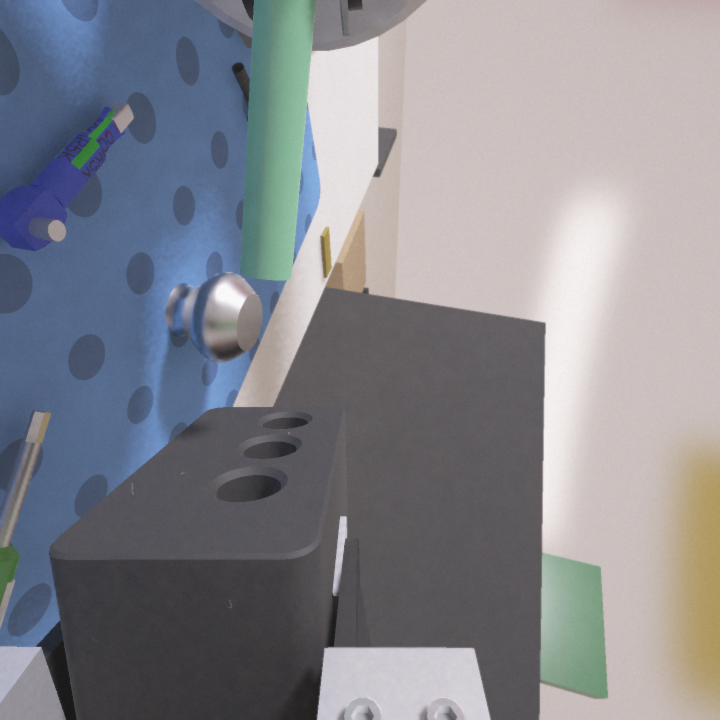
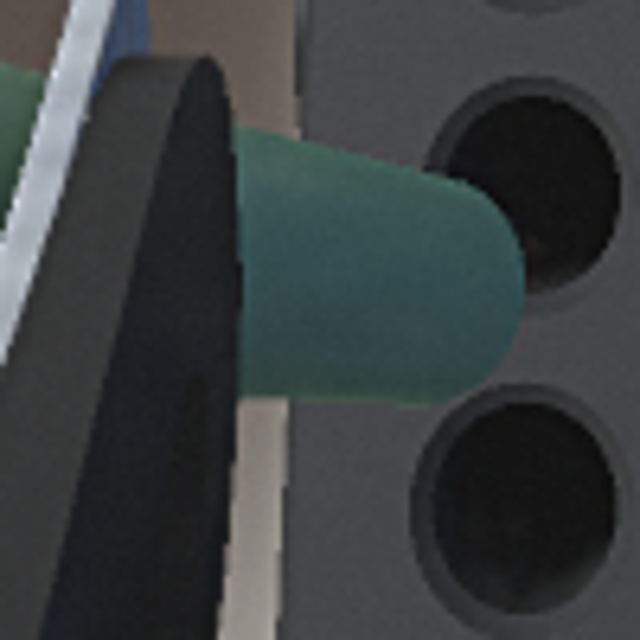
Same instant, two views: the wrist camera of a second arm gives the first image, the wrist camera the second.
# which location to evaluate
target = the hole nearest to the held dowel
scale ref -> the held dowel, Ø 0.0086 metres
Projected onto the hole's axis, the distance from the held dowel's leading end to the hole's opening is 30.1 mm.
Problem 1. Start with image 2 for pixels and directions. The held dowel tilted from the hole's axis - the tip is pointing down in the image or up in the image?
down

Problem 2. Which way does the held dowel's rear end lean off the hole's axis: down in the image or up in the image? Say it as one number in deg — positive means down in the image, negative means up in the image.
-7

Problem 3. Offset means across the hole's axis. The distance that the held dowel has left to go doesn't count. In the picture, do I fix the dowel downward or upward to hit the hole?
Fix it upward in the picture.

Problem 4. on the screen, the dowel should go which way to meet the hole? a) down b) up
b

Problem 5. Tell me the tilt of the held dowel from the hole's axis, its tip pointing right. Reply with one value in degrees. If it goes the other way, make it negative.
9

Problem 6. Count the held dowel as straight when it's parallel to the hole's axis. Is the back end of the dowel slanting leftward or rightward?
It slants leftward.
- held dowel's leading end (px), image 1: (265, 275)
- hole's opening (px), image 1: (270, 445)
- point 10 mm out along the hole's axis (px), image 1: (267, 391)
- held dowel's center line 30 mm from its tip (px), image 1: (280, 73)
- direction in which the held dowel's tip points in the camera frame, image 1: [-0.14, 0.94, 0.32]
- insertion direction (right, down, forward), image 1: [0.01, 0.98, 0.20]
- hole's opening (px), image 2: (529, 194)
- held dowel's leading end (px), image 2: (426, 289)
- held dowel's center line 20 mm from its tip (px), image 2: (258, 264)
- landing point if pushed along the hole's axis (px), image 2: (517, 229)
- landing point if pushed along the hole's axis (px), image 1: (275, 442)

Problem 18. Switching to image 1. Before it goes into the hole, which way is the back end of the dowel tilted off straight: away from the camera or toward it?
The back end is tilted 9° toward the camera.

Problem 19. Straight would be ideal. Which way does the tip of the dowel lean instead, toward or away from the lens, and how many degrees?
Away from the lens, 9°
